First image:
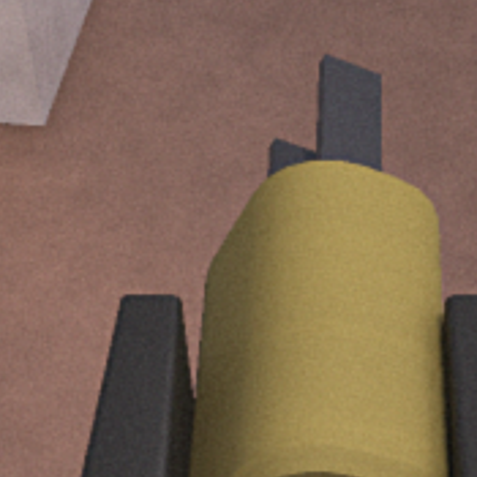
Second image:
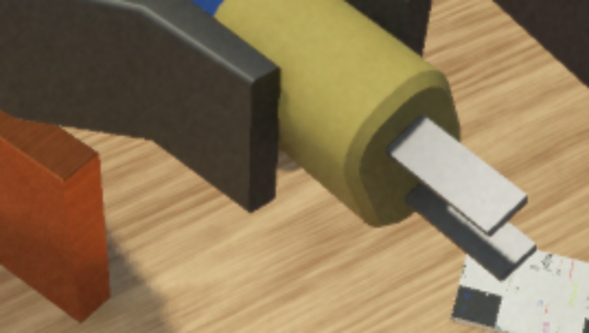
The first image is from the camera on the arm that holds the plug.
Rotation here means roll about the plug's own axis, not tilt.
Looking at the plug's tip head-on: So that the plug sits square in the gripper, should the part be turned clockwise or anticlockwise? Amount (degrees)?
Clockwise, 24.6°
